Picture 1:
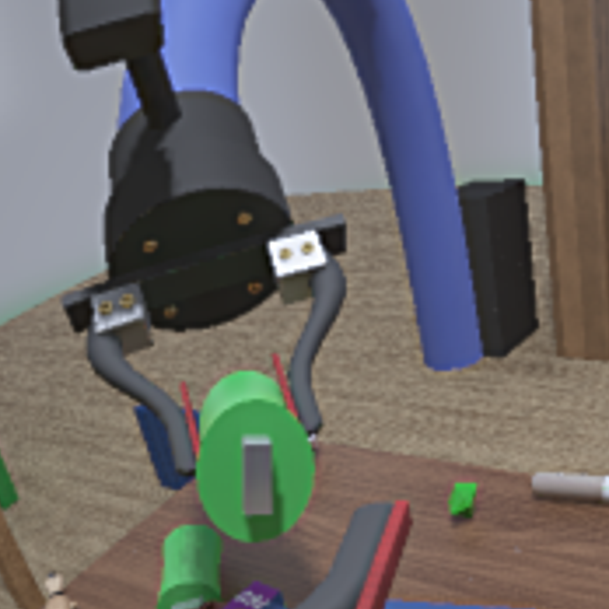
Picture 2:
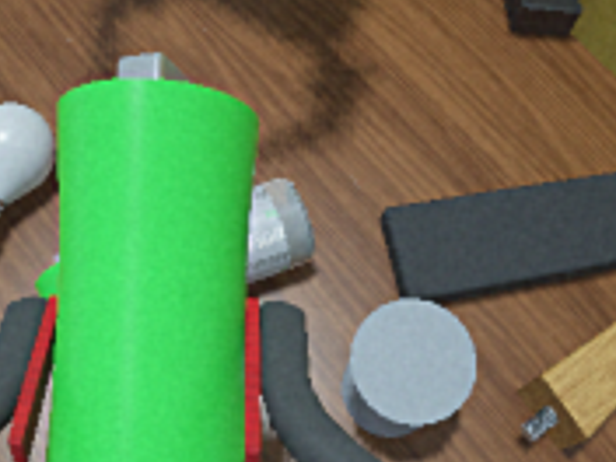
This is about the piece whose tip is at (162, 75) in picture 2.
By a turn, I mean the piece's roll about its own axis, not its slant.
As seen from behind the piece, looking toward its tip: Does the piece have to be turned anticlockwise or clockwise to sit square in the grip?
clockwise
